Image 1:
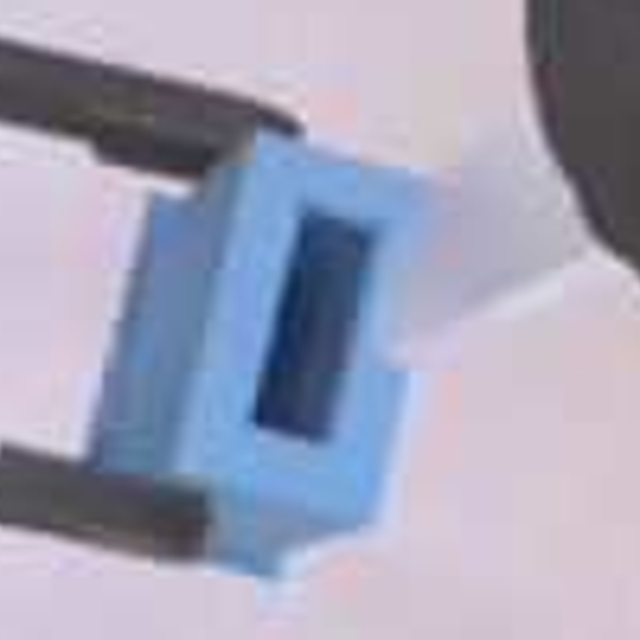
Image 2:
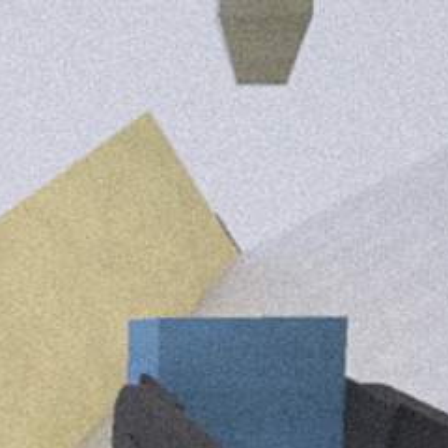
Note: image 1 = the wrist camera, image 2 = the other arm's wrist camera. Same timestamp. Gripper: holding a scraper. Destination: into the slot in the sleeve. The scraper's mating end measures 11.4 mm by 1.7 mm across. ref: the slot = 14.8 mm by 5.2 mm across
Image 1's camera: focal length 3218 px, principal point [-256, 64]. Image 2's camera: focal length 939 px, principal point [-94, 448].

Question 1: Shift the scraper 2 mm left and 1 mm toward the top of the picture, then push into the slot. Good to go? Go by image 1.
Not yet. That move goes the wrong way. Turn the scraper 4° counterclockwise, as seen from its rear end. Shift the scraper 2 mm right and 1 mm toward the top of the picture. Then slide it straight in.
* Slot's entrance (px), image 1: [315, 325]
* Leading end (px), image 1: [391, 284]
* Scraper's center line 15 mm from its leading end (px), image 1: [463, 243]
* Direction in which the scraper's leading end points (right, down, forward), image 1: [-0.05, 0.21, 0.98]
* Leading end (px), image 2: [261, 85]
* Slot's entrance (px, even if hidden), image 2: [232, 318]
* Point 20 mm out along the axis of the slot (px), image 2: [237, 157]
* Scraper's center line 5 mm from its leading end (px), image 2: [262, 43]
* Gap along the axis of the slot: 28 mm
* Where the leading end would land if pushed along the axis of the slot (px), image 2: [252, 317]
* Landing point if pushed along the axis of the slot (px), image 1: [283, 347]
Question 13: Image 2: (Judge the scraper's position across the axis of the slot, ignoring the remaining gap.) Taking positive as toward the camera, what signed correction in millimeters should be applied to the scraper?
-1 mm
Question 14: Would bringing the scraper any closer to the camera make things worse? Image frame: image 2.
Yes
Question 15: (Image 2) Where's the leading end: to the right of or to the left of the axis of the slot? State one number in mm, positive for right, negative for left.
+2
